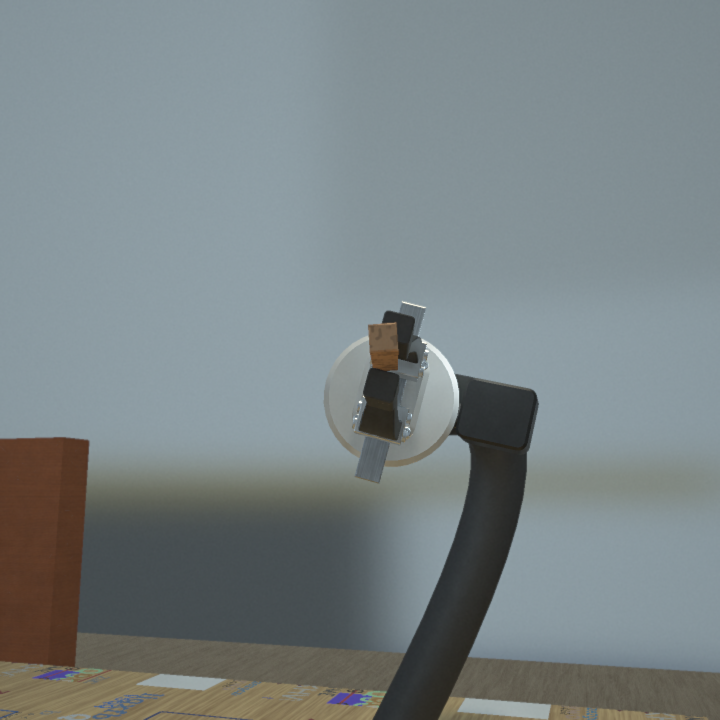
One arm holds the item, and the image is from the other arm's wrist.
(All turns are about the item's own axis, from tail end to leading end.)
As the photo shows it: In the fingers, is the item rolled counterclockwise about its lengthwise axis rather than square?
yes
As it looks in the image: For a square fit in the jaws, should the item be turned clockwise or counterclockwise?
clockwise
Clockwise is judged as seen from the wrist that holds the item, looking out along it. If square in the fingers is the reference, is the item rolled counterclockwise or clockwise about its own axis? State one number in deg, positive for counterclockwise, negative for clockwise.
-18.9
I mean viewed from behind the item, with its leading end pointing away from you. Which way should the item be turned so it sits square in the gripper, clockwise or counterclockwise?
counterclockwise
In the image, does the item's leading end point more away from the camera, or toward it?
toward
